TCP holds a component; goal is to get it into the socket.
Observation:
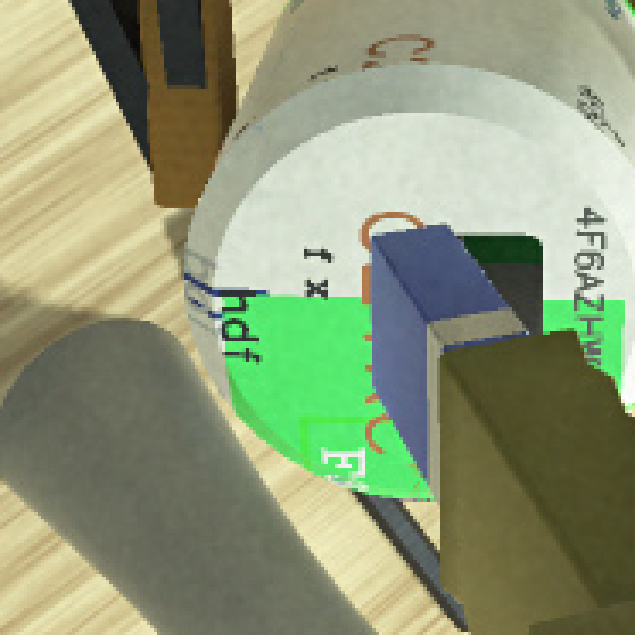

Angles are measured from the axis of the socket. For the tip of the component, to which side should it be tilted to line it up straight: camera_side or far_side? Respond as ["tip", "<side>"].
["tip", "camera_side"]
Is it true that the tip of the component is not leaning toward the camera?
Yes
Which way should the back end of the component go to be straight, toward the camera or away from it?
Away from the camera, by 4°.
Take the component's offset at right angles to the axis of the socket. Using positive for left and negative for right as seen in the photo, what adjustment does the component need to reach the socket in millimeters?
-5.7 mm
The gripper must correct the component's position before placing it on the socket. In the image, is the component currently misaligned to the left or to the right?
To the left
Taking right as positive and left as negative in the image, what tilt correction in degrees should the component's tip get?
21°
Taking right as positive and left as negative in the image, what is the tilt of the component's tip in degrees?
-21°
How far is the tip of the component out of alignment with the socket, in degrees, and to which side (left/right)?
21 degrees, left
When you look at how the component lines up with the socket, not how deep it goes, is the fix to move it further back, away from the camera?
Yes
